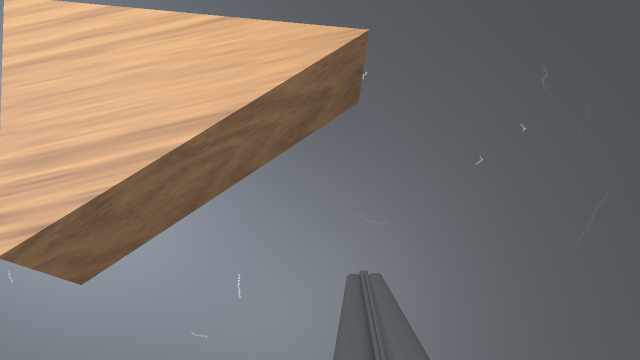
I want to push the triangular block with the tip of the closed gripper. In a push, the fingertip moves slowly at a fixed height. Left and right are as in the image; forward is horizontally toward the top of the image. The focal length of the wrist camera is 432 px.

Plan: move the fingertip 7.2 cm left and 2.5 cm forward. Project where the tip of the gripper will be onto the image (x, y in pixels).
(77, 195)

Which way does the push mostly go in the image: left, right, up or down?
left

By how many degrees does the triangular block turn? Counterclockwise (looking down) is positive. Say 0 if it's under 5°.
-26
